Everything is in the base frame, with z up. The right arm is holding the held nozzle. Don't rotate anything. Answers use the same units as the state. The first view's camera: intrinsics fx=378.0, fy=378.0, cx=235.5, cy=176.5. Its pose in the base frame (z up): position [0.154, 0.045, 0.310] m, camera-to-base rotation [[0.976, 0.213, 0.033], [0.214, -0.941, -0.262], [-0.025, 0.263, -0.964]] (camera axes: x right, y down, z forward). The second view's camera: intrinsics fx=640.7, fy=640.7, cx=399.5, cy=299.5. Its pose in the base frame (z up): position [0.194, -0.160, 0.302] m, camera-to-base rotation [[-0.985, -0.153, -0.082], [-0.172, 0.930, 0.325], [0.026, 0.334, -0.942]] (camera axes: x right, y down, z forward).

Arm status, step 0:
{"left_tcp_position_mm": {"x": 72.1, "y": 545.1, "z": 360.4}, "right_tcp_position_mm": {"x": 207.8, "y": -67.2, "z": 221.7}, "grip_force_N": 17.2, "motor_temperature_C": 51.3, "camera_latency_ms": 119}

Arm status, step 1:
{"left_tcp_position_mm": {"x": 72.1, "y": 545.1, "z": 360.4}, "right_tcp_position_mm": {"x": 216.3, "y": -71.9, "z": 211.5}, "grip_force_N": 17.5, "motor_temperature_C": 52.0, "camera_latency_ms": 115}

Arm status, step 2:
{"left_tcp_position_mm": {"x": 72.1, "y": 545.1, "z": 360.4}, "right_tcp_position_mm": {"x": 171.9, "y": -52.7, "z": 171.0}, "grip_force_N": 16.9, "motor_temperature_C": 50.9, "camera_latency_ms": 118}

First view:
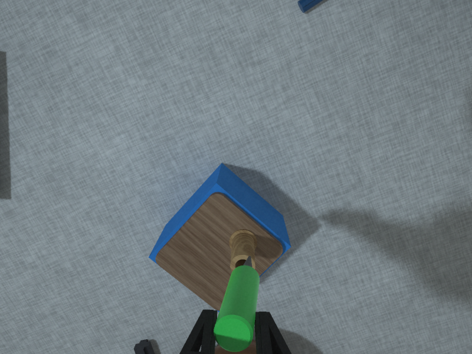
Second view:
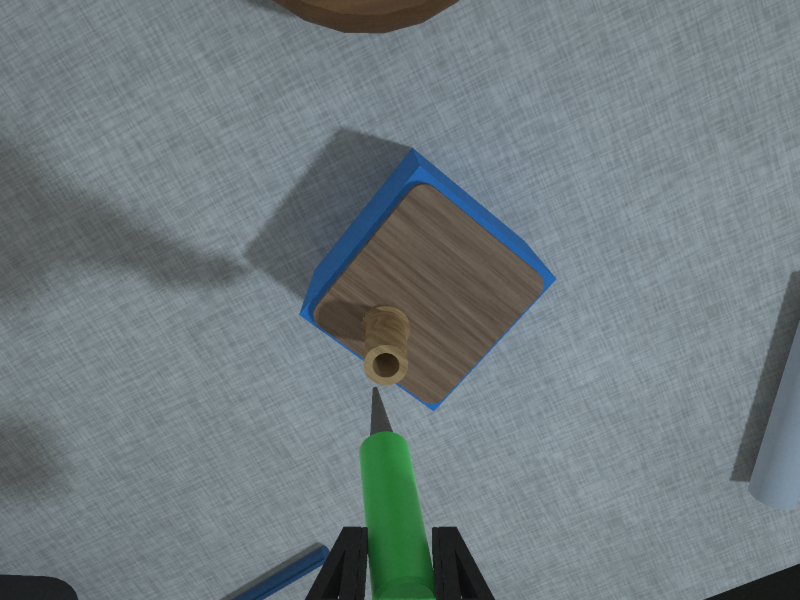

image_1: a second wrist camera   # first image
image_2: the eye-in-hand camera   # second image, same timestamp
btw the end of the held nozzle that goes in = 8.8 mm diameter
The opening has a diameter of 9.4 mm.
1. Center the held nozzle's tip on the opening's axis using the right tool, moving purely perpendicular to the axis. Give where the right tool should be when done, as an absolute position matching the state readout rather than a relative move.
{"x": 169.5, "y": -60.8, "z": 171.0}
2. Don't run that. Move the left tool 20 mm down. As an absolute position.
{"x": 72.1, "y": 545.1, "z": 340.4}
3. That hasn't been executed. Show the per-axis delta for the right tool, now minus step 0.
{"x": -35.9, "y": 14.5, "z": -50.7}
